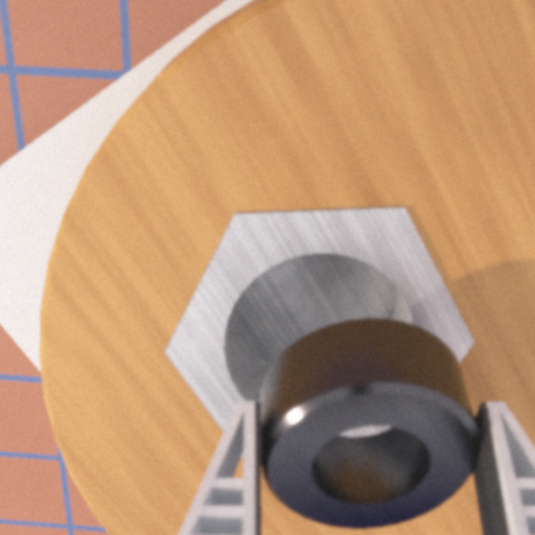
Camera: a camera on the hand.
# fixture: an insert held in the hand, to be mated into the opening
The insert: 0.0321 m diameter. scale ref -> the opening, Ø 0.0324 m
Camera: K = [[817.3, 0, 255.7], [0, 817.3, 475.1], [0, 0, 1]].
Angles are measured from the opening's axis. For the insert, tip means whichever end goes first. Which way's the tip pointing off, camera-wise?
Toward the camera.
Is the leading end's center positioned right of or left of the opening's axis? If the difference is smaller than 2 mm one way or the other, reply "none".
Right
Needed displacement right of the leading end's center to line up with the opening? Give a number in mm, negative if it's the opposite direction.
-5.1
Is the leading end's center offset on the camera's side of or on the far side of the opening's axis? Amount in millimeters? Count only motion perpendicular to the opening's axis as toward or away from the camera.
4.4 mm to the far side
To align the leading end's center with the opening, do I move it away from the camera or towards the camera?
Towards
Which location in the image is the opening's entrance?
(318, 347)
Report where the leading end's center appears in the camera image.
(360, 398)
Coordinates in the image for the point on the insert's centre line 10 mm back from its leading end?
(367, 444)
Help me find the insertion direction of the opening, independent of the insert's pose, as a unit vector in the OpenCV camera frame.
[0.00, -0.53, 0.85]
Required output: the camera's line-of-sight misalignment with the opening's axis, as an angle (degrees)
24
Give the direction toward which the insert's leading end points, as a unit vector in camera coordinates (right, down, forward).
[-0.02, -0.76, 0.65]
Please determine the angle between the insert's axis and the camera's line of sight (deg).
45
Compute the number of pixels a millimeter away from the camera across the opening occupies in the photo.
5.4
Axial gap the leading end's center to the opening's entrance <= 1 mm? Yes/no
No
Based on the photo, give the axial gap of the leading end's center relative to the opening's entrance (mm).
13.0
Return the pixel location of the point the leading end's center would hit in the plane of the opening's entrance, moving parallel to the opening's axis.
(352, 364)
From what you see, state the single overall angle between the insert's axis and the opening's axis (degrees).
17
